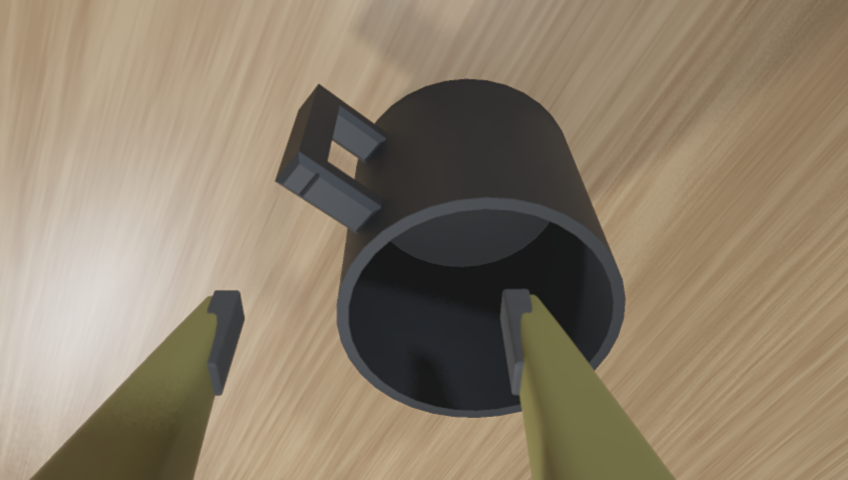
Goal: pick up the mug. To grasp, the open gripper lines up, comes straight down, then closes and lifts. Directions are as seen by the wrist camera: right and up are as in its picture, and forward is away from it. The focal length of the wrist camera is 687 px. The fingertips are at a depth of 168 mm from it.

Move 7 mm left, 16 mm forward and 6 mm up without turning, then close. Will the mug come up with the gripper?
No.

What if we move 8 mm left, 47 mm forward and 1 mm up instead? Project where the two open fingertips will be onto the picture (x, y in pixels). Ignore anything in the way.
(257, 287) and (458, 286)

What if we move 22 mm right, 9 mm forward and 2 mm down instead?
(337, 310) and (581, 309)
